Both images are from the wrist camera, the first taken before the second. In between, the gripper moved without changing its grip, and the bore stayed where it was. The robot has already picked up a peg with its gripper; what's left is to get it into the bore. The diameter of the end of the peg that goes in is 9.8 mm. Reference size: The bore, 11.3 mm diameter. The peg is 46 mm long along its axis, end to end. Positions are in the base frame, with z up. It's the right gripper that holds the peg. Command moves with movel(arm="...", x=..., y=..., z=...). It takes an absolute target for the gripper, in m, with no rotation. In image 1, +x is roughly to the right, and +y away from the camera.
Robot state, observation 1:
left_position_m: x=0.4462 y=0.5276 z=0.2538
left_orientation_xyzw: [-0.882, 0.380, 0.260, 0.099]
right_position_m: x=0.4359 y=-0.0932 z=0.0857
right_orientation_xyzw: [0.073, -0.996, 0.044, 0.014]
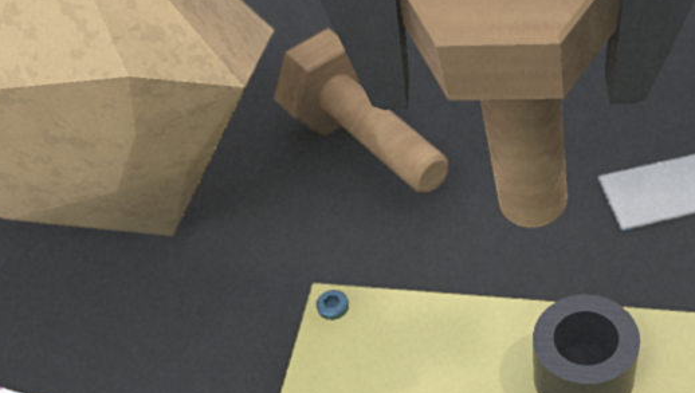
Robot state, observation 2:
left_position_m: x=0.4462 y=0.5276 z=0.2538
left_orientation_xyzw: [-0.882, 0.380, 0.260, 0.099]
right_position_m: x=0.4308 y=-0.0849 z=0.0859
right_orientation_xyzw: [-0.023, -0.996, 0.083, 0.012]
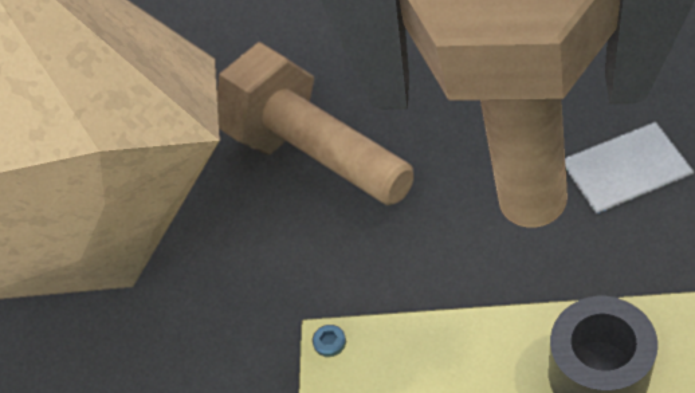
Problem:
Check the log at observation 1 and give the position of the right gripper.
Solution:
x=0.4359 y=-0.0932 z=0.0857
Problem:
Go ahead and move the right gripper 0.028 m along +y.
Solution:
movel(arm="right", x=0.4308, y=-0.0569, z=0.0859)
